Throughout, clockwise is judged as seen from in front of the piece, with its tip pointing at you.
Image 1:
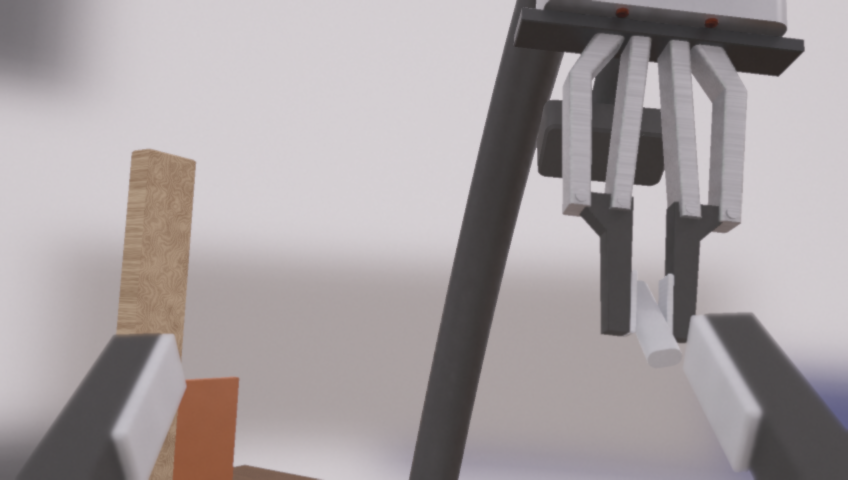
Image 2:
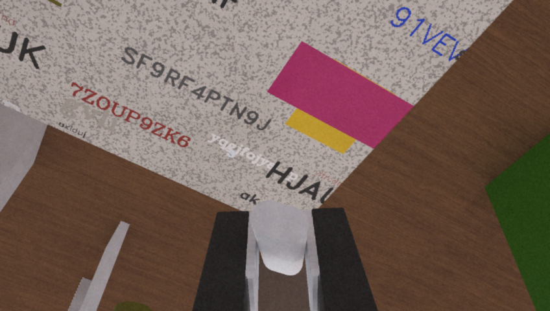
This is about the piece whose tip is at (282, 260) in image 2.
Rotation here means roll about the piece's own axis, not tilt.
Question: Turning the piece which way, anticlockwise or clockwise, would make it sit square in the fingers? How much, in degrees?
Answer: Clockwise, 19 deg
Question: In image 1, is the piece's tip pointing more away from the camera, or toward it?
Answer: Toward
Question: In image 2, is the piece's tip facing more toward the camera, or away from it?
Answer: Away
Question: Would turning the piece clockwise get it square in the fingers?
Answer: Yes
